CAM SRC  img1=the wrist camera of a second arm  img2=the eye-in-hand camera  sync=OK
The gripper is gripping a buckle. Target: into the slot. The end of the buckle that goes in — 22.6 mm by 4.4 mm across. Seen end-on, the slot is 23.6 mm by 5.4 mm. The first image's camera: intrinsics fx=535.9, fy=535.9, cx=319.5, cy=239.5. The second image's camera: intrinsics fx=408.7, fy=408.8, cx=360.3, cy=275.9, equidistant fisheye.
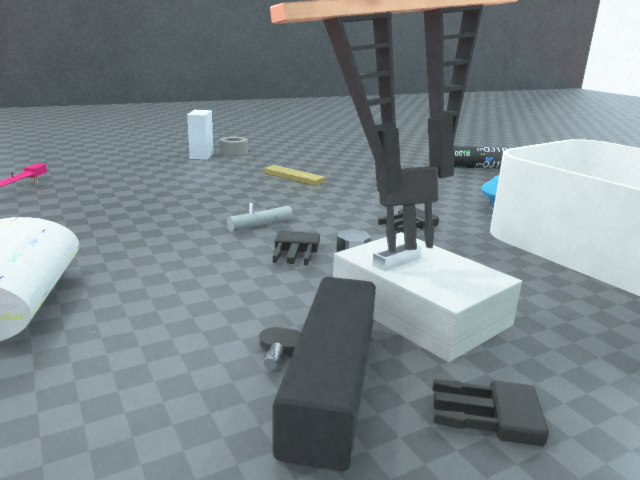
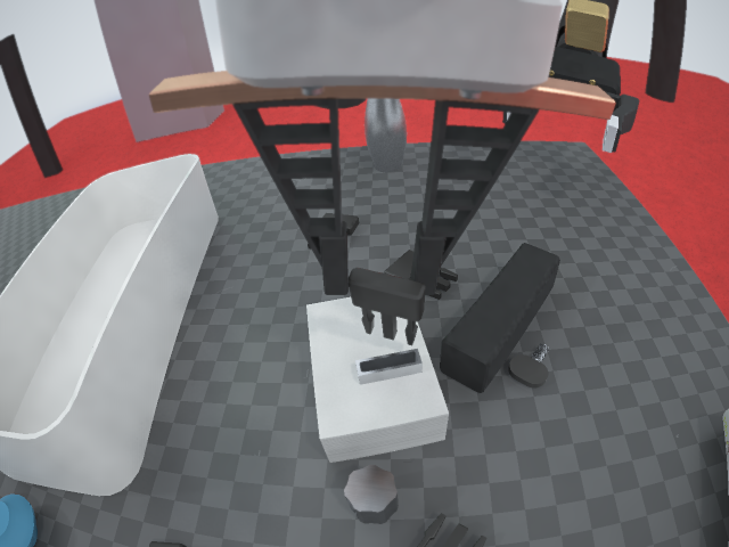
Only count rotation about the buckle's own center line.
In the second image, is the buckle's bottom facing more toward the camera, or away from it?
Away
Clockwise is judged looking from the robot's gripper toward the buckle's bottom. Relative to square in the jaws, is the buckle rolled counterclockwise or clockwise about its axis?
Clockwise
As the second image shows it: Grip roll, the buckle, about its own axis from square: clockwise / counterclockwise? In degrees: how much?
21° clockwise
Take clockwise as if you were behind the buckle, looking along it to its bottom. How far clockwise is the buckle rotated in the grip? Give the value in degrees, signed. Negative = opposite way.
21
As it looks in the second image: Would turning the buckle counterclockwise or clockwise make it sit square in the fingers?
Counterclockwise
